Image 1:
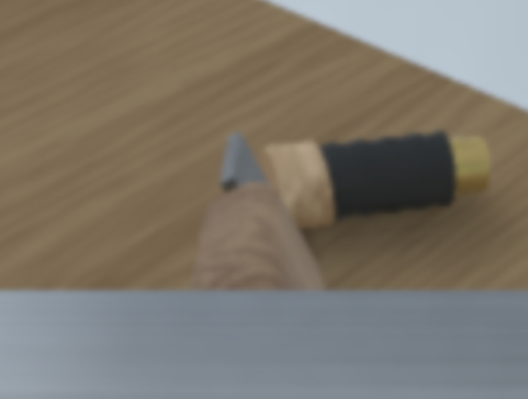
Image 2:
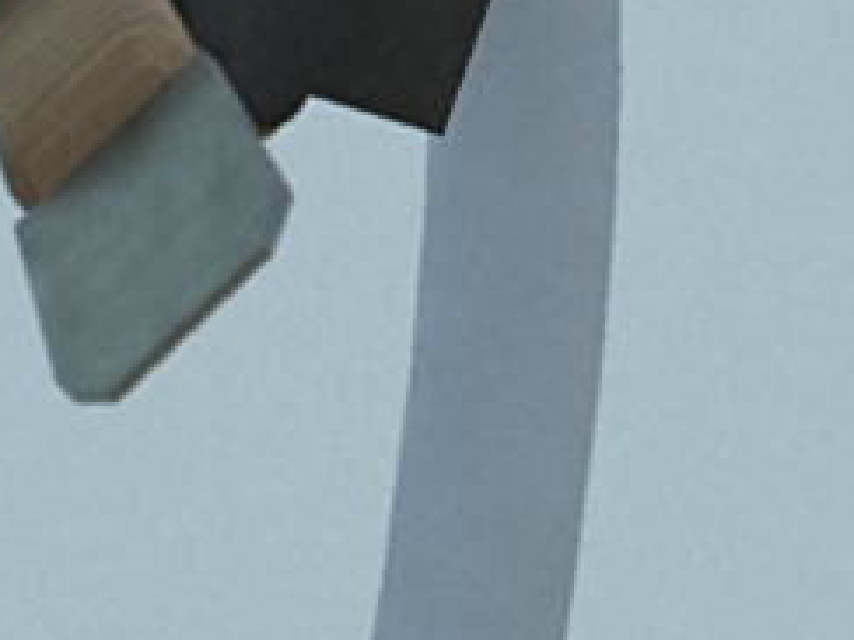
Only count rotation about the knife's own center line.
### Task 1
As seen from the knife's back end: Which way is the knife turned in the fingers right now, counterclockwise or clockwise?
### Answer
counterclockwise

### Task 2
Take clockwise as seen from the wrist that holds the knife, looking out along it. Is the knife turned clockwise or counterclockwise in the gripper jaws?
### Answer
counterclockwise

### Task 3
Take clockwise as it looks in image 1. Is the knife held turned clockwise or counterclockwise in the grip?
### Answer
counterclockwise

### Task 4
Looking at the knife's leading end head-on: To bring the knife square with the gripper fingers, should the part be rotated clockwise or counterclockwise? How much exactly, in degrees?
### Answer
28° counterclockwise
